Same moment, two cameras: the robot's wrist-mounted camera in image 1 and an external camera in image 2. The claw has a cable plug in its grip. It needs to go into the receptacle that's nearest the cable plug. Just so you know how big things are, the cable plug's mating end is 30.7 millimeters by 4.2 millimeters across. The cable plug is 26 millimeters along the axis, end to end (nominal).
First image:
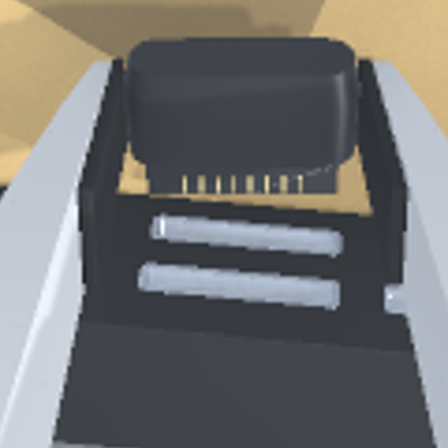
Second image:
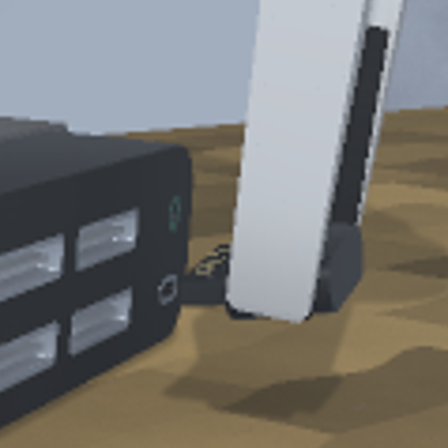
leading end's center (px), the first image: (242, 185)
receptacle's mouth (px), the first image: (239, 285)
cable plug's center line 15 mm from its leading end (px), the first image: (242, 114)
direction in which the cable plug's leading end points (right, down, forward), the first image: [0.01, 0.78, 0.63]
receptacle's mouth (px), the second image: (108, 238)
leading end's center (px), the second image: (199, 275)
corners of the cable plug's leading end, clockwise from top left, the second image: (177, 282), (217, 245), (219, 268), (179, 307)
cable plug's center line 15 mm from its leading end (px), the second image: (284, 270)
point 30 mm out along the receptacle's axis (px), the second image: (274, 258)
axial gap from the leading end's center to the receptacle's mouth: 16.7 mm
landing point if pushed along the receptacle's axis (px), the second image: (107, 264)
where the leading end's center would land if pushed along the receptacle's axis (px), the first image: (237, 268)
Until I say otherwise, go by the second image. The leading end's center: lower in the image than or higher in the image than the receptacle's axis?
lower
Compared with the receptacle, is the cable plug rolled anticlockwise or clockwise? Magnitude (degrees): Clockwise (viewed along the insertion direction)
5 degrees anticlockwise
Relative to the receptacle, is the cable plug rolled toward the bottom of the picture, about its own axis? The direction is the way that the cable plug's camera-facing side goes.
yes
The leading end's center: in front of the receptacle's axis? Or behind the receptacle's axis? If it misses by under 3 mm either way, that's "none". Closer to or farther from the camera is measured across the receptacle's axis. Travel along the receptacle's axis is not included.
none
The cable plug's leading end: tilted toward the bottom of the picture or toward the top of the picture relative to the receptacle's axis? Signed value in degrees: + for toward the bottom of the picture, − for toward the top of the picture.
+10
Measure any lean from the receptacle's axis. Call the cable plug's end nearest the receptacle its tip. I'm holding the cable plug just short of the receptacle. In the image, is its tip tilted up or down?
Down
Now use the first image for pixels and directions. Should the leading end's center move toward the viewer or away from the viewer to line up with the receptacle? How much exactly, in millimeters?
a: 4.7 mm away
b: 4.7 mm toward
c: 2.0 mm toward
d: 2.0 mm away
b
